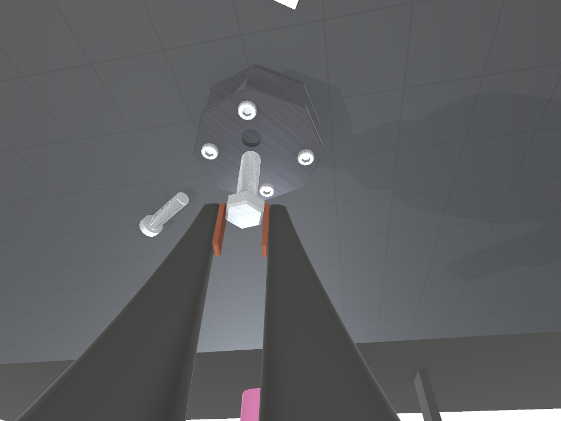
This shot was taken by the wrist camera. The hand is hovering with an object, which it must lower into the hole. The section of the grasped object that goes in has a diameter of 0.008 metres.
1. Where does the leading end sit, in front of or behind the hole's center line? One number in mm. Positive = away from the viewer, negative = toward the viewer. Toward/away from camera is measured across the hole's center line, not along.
8
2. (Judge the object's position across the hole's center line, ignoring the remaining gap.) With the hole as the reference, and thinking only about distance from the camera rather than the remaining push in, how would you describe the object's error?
Further from the camera than the target
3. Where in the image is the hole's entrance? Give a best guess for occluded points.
[251, 138]
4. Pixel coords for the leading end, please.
[251, 158]
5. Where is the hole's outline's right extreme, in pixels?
[261, 140]
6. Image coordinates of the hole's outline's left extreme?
[240, 136]
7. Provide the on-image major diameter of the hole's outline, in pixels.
21
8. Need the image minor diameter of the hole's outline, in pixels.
18
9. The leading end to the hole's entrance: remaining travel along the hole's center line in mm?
3 mm
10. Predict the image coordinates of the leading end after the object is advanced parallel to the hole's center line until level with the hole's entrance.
[251, 154]
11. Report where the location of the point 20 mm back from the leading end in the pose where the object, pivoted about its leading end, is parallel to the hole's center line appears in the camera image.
[247, 190]
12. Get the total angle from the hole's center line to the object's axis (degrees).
0
